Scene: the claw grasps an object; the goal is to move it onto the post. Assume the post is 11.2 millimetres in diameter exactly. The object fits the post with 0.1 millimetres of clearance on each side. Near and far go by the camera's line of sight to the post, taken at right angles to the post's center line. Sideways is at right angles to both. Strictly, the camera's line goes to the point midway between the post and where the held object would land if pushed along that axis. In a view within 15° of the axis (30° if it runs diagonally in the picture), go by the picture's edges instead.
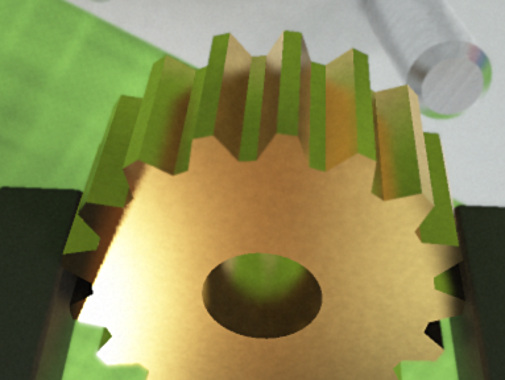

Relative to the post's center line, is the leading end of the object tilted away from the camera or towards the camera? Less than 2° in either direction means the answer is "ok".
ok
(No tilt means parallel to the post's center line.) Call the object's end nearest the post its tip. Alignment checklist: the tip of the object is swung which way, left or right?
right
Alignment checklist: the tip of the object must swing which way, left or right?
left
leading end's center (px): (270, 183)
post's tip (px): (452, 86)
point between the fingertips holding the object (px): (267, 230)
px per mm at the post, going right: 8.1
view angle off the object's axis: 38°
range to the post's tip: 11.7 cm
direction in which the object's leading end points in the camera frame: [0.05, -0.61, 0.79]
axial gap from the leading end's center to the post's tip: 1.56 cm
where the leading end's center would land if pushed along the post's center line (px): (256, 115)
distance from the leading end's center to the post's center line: 2.49 cm
